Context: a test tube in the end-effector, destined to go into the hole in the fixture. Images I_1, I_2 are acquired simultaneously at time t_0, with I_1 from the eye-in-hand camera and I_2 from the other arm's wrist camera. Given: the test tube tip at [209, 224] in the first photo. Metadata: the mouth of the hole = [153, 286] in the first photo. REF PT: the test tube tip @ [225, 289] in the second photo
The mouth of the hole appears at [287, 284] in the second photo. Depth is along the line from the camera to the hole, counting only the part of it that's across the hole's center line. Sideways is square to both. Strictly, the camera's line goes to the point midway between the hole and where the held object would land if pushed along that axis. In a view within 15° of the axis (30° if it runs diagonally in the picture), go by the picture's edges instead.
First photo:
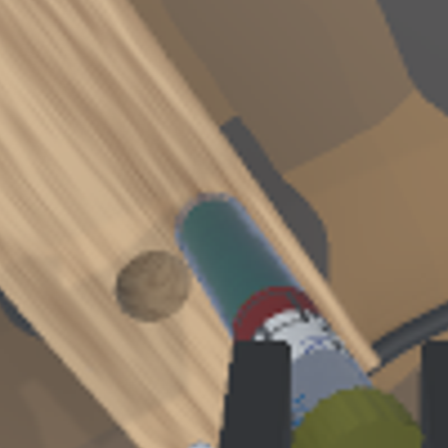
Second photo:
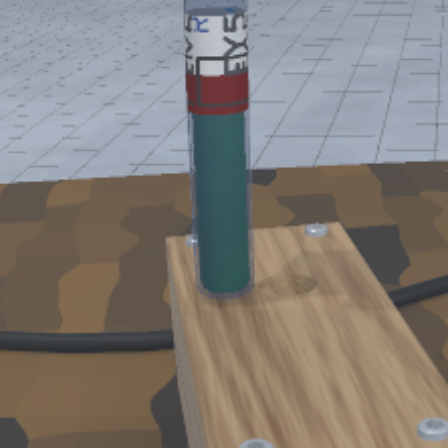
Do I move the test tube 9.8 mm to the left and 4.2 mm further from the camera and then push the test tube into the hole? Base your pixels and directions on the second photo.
No. That move goes the wrong way. Move the test tube 9.8 mm to the right and 4.2 mm further from the camera. Then slide it straight in.
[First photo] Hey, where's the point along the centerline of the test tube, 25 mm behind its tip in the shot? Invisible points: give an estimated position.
[265, 310]
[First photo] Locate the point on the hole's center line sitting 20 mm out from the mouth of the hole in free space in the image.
[192, 359]
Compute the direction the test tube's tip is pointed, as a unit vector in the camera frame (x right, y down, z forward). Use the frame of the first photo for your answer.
[-0.32, -0.50, 0.80]
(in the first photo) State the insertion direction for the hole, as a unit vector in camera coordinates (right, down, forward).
[-0.33, -0.51, 0.80]
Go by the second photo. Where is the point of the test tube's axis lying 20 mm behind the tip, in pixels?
[220, 166]
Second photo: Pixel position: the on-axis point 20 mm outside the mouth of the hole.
[282, 165]
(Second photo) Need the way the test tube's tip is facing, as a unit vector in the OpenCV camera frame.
[-0.02, 0.93, 0.36]
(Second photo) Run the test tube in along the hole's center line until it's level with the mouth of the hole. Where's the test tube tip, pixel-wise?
[226, 297]
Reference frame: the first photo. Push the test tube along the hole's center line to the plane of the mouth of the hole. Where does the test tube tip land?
[206, 220]
